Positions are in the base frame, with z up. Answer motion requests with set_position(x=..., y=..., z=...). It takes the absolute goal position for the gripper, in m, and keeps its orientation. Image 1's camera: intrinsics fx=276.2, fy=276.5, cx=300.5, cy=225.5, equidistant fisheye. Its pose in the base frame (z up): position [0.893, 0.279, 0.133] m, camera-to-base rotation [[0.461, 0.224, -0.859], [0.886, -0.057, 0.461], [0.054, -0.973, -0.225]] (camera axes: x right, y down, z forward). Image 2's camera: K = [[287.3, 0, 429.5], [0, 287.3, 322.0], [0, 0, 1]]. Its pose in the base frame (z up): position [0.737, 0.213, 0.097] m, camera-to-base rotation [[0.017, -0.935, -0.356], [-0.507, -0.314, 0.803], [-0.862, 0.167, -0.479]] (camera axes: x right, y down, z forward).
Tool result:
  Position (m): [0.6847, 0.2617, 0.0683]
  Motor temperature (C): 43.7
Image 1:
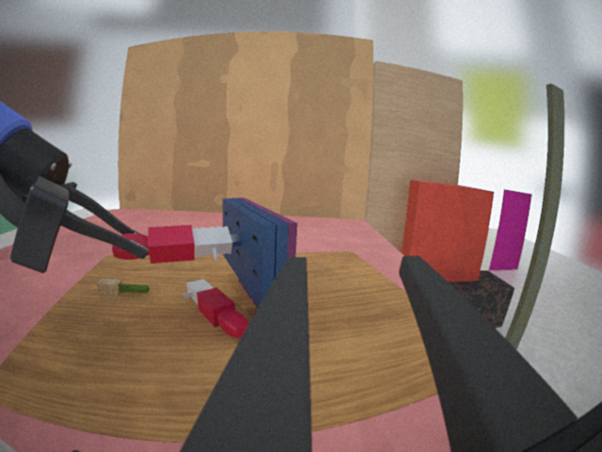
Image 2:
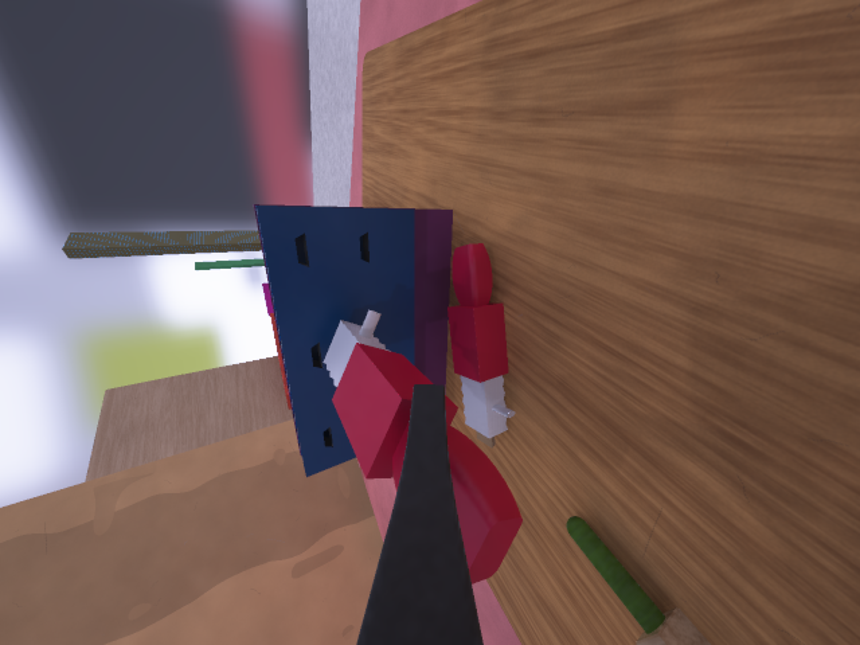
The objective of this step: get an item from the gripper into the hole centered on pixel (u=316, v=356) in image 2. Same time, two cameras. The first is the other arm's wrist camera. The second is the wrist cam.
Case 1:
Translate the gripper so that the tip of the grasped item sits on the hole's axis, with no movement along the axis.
set_position(x=0.6777, y=0.2617, z=0.0794)
